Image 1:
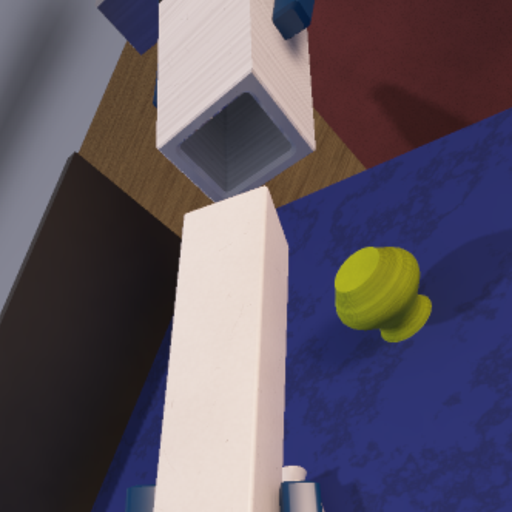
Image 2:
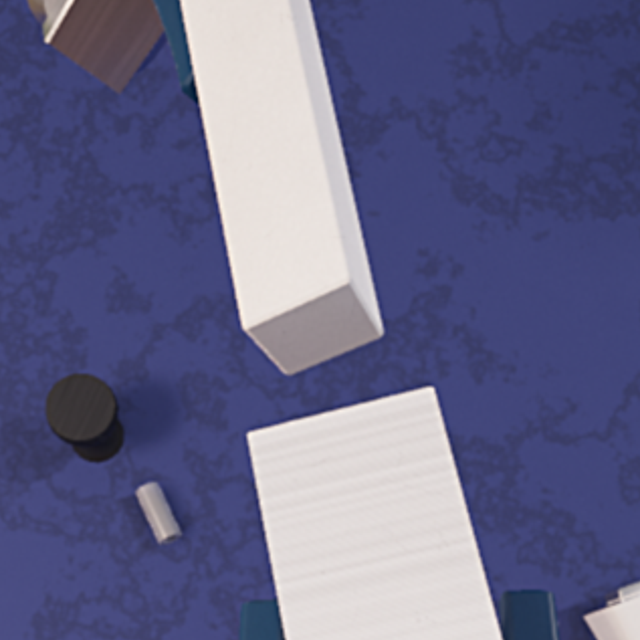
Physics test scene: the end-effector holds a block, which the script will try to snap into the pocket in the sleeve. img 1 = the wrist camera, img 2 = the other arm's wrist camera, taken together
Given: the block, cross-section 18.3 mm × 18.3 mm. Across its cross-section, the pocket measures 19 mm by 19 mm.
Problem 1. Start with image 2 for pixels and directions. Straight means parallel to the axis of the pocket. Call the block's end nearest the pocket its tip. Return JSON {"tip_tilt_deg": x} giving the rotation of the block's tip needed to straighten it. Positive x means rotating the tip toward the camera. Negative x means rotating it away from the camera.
{"tip_tilt_deg": 6}
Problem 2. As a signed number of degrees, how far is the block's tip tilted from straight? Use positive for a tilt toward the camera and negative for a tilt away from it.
-6°
